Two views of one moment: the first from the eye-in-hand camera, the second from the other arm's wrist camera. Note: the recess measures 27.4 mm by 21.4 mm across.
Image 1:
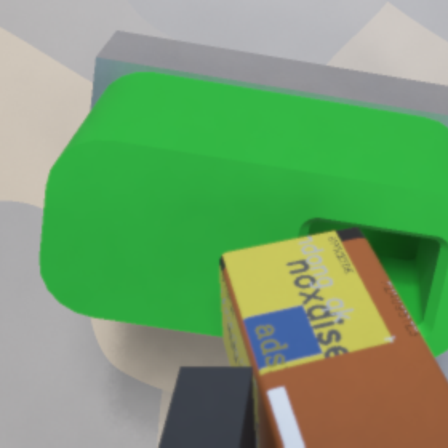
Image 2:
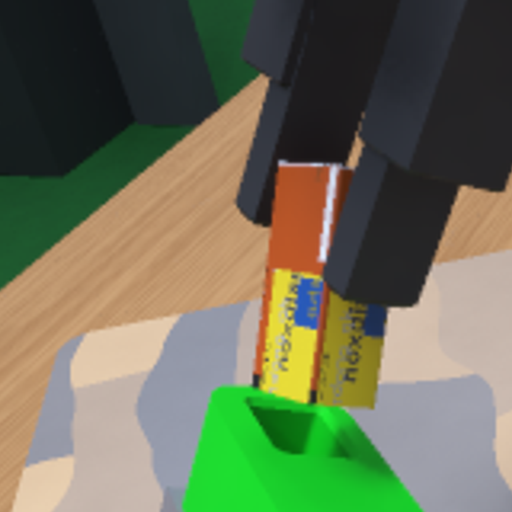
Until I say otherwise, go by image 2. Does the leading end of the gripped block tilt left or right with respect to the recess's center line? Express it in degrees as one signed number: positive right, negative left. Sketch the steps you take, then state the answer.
Leading end at [312, 398]
50 mm back along its center line: [339, 194]
If it were straight, that would be at [369, 208]
The difference has a component of 34.0 px left
At about 4.25 px/mm, that's 34.0 / 4.25 = 8.0 mm
Its tail end leans asin(8.0 / 50) = 9° that way, so its leading end points right
Final answer: +9
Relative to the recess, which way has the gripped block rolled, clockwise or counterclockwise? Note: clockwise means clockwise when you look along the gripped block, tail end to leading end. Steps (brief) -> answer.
Across its leading end, its midline runs from [277, 395] to [345, 400]
Matched to the recess, that would run from [274, 394] to [349, 401]
So it's rolled about 10° counterclockwise
Final answer: counterclockwise
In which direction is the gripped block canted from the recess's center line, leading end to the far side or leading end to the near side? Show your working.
If it were straight, the gripped block would be seen about 67° from end-on
It's seen about 84° from end-on
Its tail end leans 84 - 67 = 17° to the far side, so its leading end points to the near side
Final answer: near side
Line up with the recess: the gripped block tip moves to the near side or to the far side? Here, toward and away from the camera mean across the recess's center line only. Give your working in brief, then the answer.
Image 2: leading end at [312, 398], recess at [302, 427]
Image 1: leading end at [293, 286], recess at [367, 280]
Let g be the gap along the axis, d the offset away from image 2's camera, and s the offset to the right in image 2
s ≈ 0.3 mm
In image 2 it looks 7.8 mm out along the axis: 0.91 g + 0.41 d = 7.8
In image 1 it looks -13.8 mm across the axis (right is positive): 0.79 d - 0.61 s = -13.8
Solving: g = 16.3 mm, d = -17.2 mm
Final answer: far side
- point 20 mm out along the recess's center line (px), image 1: [368, 346]
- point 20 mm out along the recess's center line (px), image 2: [322, 360]
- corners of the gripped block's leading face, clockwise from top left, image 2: [249, 386], [316, 392], [376, 409], [308, 404]
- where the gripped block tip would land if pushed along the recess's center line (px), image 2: [295, 453]
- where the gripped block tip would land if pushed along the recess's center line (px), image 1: [299, 237]
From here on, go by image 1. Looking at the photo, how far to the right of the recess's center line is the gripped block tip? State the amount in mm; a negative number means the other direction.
-14.4
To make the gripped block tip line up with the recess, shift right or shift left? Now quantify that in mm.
right, 14.4 mm
